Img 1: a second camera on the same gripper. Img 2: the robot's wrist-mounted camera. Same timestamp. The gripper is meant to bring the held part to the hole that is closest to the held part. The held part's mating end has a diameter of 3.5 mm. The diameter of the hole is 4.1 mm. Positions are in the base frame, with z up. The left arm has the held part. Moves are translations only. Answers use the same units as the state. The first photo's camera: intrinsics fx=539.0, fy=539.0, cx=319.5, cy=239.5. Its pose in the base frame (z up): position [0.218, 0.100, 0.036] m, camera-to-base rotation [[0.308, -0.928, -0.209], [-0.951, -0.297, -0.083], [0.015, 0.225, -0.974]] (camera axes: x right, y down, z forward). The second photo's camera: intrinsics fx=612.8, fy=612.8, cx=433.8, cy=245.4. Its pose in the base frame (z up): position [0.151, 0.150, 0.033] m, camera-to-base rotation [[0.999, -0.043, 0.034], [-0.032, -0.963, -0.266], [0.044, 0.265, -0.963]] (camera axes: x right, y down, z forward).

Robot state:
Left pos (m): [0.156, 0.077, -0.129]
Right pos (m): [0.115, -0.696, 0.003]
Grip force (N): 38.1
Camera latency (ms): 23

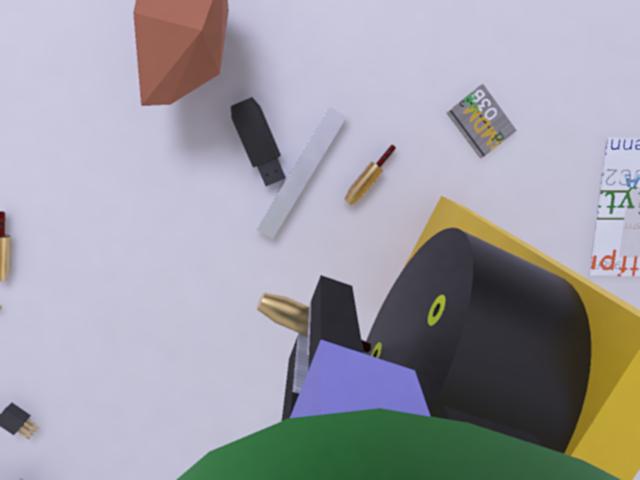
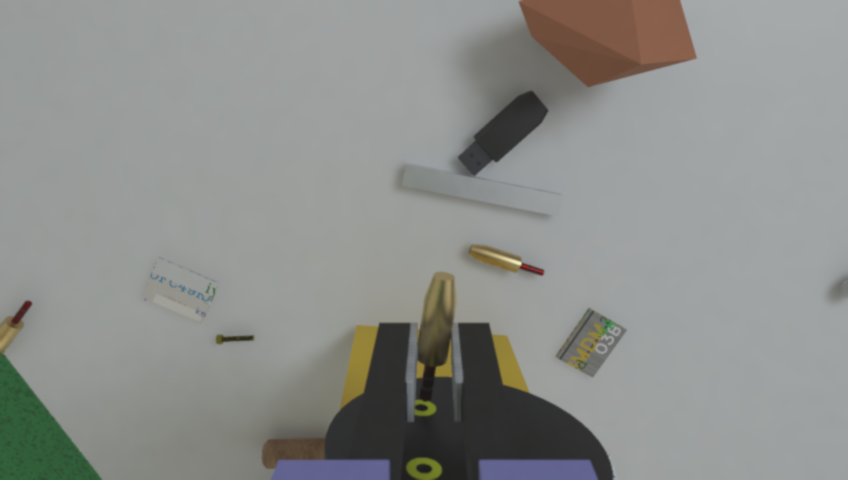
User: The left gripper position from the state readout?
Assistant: [0.156, 0.077, -0.129]
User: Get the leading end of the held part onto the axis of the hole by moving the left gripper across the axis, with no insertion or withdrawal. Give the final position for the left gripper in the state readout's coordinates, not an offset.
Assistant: [0.155, 0.077, -0.128]
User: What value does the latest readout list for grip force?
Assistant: 38.1 N
